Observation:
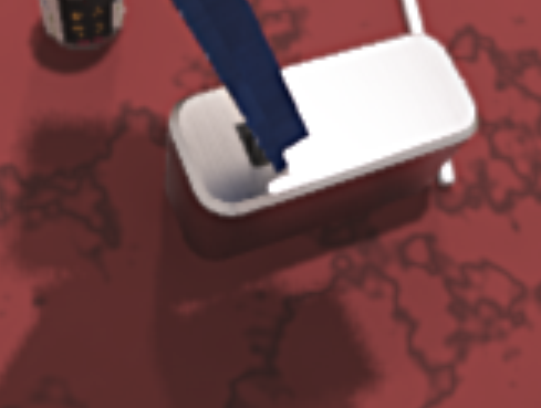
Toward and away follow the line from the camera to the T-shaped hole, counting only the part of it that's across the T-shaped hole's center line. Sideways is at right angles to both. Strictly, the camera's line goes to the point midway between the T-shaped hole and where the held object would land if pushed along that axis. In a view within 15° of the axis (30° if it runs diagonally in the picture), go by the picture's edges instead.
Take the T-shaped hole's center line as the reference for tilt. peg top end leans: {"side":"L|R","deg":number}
{"side":"L","deg":26}
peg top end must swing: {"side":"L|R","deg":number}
{"side":"R","deg":26}
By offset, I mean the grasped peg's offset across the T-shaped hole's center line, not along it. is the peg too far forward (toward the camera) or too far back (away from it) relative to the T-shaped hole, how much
too far forward, 4.6 mm
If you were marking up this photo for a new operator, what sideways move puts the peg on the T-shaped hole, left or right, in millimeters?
Left, 4.1 mm
